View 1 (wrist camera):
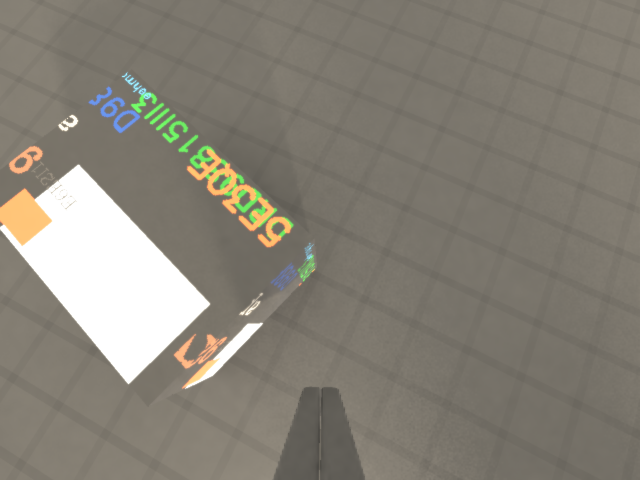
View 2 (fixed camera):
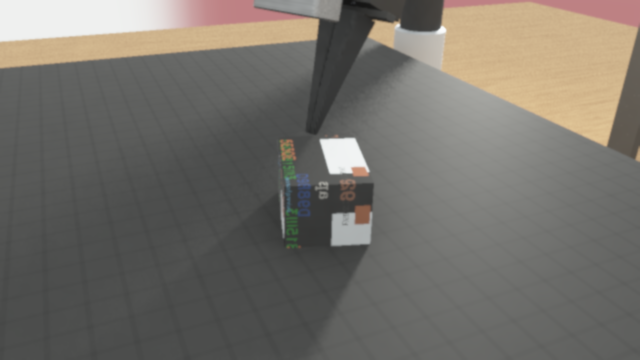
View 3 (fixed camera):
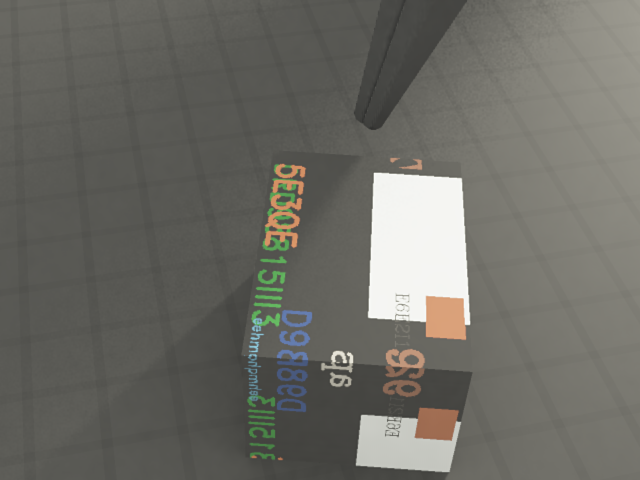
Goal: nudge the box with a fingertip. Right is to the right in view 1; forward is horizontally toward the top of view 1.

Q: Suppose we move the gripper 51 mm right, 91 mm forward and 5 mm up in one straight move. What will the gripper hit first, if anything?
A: Nothing
